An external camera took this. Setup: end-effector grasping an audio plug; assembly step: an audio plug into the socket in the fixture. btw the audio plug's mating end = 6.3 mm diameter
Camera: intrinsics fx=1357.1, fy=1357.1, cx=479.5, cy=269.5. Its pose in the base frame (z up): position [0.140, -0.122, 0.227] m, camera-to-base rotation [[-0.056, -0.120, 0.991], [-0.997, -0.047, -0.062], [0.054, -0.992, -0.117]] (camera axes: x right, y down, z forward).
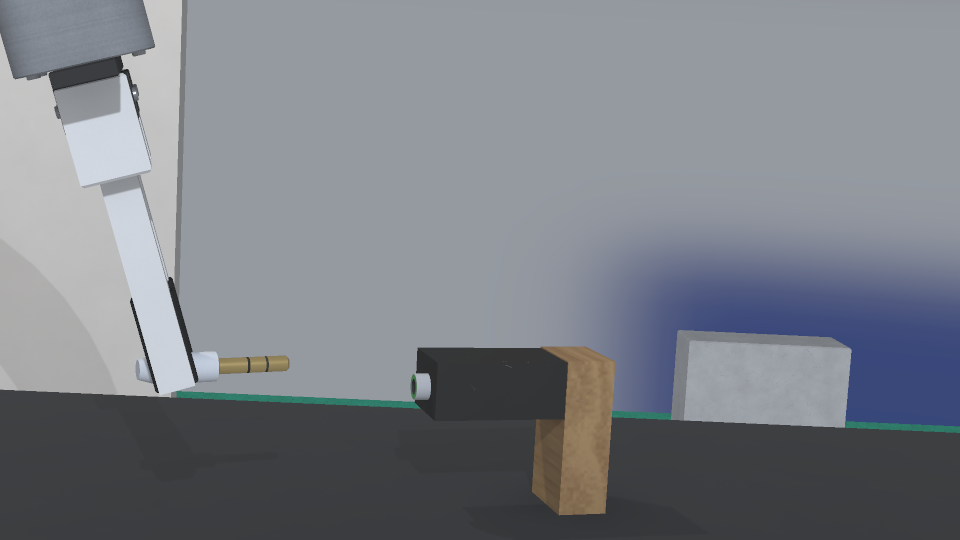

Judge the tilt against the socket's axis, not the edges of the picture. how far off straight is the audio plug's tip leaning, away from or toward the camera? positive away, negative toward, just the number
+9°

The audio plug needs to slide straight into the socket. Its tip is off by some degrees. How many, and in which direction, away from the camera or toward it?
9 degrees, away from the camera.

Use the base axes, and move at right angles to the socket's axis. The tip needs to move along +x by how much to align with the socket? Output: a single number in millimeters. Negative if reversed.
24.2

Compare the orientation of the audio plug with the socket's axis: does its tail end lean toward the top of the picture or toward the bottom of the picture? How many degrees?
2° down

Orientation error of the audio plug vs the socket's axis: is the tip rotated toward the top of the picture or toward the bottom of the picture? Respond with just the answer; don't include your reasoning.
Up

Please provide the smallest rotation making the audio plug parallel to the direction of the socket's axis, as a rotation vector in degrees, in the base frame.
[1, 0, -9]

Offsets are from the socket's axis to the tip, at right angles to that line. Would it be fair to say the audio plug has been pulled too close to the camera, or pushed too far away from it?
pulled

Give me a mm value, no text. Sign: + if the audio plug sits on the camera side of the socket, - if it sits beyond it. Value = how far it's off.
27.4

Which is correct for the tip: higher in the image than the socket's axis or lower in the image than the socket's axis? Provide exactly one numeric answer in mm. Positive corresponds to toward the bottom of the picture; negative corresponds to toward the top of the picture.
-10.1

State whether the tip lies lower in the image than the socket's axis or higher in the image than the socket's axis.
Higher

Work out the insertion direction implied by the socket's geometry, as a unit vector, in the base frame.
[0.23, -0.97, 0.00]

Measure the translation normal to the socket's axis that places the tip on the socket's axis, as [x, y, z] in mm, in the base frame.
[24.2, 5.8, -15.5]
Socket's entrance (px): [413, 386]
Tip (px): [288, 363]
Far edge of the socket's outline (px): [411, 386]
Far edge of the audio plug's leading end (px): [286, 363]
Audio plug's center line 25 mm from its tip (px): [227, 365]
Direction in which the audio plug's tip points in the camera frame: [0.90, -0.01, 0.44]
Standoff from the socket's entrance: 59.3 mm
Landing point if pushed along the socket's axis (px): [429, 362]
